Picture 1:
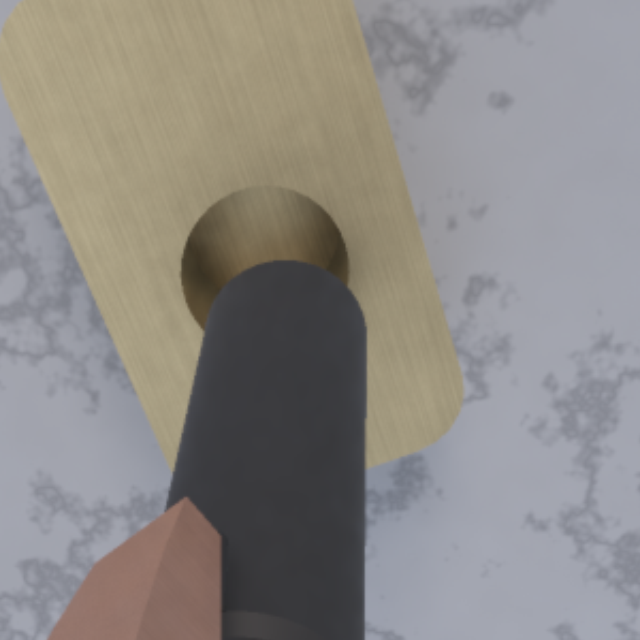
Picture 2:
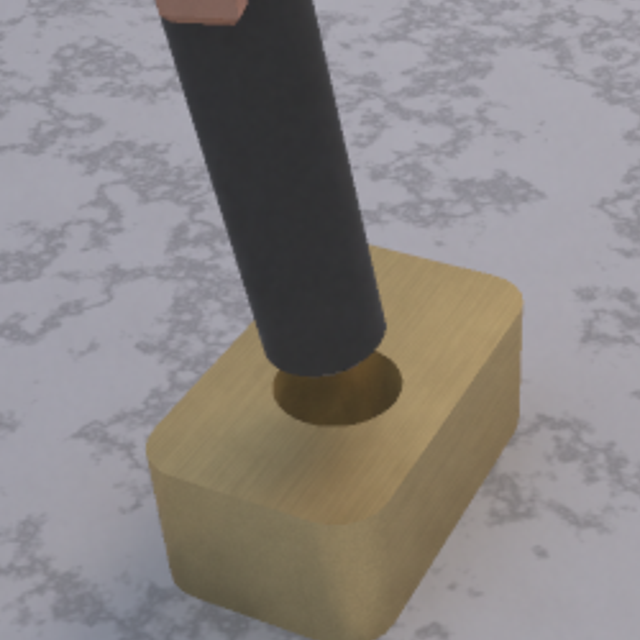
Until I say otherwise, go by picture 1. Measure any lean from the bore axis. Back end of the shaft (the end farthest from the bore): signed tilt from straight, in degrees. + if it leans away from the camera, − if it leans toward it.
7°
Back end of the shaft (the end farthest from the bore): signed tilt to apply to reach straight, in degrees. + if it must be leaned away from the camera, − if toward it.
-7°
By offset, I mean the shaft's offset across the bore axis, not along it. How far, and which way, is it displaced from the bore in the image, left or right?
3.5 mm right
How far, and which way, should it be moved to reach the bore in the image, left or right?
3.5 mm left
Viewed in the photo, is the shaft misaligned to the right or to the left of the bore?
Right
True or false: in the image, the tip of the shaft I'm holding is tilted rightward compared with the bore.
True
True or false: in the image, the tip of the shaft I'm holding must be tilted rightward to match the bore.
False
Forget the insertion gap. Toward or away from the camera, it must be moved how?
Toward the camera
